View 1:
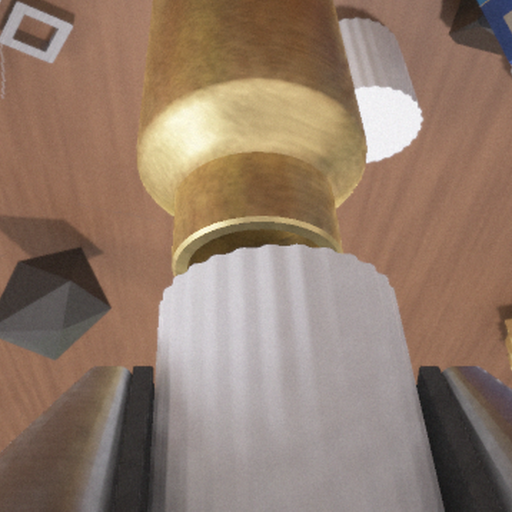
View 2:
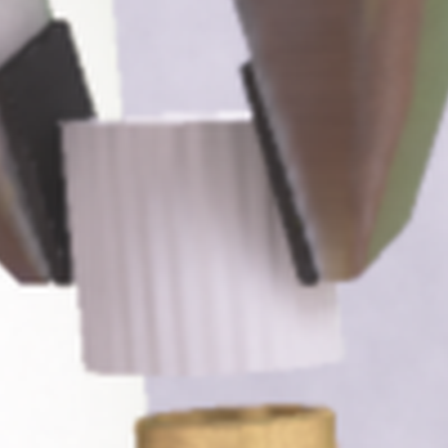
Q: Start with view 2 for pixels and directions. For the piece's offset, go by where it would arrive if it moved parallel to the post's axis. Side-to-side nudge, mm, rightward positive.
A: 2.0 mm

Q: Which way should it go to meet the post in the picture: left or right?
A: Right

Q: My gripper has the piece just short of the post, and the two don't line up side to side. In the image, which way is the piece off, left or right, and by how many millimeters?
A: Left, 2.0 mm

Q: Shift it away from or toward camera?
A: Toward
